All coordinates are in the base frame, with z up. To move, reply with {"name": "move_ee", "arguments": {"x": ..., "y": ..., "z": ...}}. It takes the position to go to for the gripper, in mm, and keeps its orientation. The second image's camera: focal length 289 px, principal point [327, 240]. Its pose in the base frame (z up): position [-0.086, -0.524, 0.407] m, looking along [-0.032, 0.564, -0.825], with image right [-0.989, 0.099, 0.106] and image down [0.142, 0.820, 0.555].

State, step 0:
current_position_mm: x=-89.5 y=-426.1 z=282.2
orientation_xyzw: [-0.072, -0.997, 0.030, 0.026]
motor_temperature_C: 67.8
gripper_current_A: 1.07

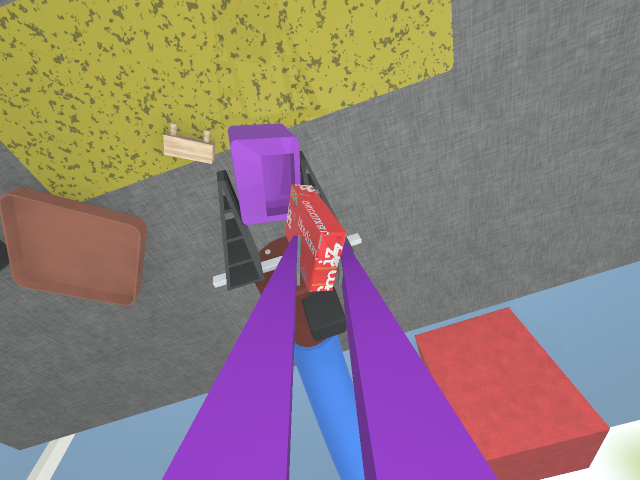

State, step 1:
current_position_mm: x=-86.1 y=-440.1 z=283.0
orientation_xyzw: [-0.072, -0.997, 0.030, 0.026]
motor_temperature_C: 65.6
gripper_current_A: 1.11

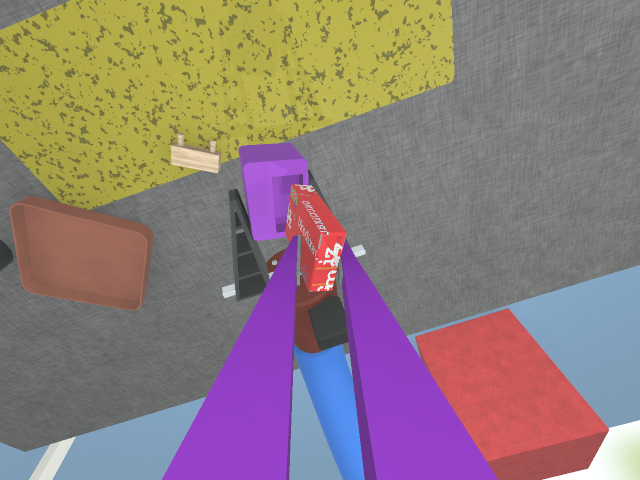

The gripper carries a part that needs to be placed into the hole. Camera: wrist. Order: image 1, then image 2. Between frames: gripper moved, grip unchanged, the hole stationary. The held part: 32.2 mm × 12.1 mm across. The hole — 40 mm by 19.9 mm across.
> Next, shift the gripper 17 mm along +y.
{"name": "move_ee", "arguments": {"x": -86.1, "y": -423.1, "z": 283.0}}
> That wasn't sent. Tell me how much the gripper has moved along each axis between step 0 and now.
x=3.4 y=-14.0 z=0.8
